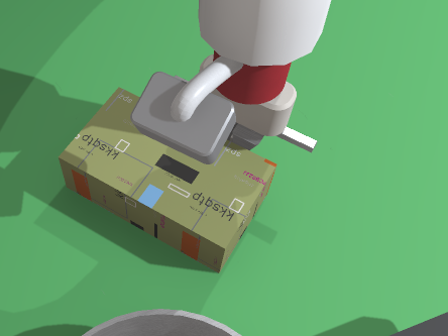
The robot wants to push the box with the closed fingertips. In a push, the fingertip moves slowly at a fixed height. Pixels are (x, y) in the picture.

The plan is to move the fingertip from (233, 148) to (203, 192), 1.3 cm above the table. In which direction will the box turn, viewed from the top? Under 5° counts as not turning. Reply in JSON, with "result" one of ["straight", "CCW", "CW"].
{"result": "CW"}
